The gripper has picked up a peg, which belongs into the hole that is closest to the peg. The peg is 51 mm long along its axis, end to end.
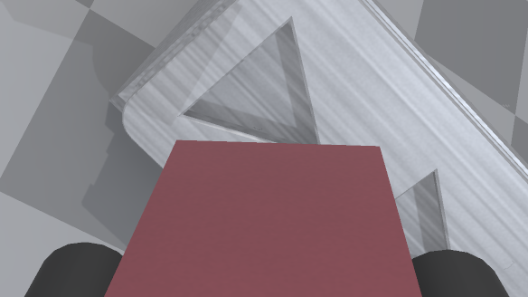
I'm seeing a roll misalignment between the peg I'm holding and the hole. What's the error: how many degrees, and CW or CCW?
43° CW
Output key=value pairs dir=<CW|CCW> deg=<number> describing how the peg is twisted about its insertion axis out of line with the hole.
dir=CW deg=43
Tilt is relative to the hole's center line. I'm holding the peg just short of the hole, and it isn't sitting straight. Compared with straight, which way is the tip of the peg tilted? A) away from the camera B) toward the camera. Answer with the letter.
A
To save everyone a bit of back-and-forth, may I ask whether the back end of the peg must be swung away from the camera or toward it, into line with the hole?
Away
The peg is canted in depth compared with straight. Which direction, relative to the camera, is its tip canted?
Away from the camera
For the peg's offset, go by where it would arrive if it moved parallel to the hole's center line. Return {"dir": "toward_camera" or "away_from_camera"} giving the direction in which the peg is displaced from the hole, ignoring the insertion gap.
{"dir": "toward_camera"}
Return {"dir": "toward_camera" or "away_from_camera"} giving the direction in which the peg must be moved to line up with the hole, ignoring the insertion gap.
{"dir": "away_from_camera"}
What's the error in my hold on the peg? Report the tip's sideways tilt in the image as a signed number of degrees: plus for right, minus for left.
2°
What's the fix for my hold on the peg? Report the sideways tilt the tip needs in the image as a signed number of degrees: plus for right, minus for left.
-2°
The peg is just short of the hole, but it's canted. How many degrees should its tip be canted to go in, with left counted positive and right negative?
+2°
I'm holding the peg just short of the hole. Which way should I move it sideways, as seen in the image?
Left.
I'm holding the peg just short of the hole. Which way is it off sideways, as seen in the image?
Right.
